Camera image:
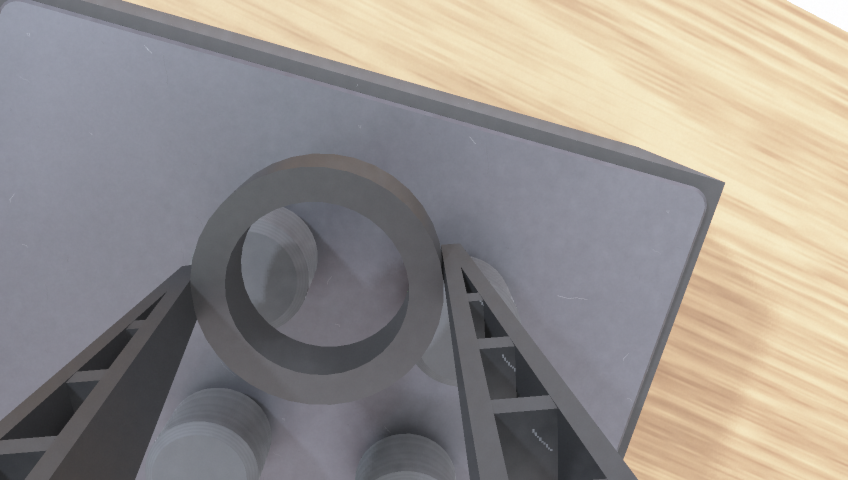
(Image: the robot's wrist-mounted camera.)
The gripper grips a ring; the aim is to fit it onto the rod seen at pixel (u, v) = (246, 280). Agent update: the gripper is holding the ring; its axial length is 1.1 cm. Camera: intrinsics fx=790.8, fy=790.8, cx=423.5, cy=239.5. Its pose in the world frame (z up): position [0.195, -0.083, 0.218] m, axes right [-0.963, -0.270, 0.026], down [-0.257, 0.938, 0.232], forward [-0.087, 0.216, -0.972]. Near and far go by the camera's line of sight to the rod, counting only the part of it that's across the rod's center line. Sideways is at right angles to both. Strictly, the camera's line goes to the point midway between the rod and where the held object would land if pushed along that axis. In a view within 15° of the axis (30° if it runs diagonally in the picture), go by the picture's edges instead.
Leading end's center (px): [326, 268]
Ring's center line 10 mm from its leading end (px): [318, 288]
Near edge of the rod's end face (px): [269, 237]
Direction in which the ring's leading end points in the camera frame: [0.01, -0.29, 0.96]
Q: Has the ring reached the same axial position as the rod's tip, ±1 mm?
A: No
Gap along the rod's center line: 11 mm
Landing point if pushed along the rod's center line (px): [331, 252]
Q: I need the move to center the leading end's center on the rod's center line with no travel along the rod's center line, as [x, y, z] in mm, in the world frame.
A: [14.2, 9.4, 0.0]
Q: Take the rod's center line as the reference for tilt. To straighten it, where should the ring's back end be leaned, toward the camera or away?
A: It should be leaned toward the camera.
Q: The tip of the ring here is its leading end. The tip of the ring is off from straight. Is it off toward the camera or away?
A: toward
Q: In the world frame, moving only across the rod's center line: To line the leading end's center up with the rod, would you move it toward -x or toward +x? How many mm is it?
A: +x, 14 mm
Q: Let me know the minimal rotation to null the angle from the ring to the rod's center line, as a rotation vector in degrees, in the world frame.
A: [4, -1, 0]
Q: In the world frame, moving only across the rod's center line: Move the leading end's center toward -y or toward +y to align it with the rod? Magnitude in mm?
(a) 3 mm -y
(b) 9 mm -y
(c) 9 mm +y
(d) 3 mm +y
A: c
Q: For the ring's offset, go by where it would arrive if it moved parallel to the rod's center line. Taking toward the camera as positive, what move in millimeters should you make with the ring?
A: -12 mm
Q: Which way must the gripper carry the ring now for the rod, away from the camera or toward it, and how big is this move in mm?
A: Away from the camera, 12 mm.
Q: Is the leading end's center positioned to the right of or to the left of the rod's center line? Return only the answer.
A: Right
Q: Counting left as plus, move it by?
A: 12 mm
